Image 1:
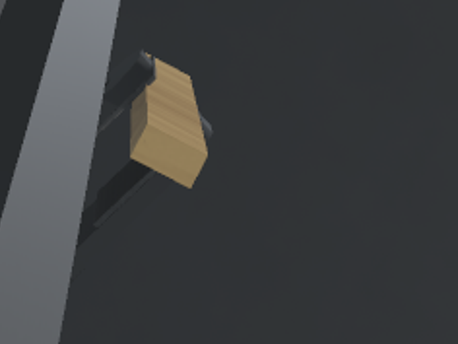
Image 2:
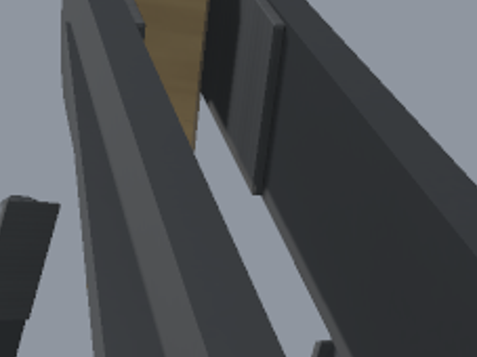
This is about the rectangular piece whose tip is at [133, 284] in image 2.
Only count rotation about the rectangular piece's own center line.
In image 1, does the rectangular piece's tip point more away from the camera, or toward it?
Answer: toward
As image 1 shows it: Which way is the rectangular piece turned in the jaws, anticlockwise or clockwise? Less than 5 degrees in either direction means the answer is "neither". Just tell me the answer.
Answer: anticlockwise
